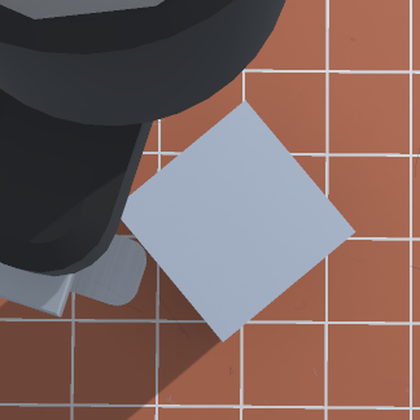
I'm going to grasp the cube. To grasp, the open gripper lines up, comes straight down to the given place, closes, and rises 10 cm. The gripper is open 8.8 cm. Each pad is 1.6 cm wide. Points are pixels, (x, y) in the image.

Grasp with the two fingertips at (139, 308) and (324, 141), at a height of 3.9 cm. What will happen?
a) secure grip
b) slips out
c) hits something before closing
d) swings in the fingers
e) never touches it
a
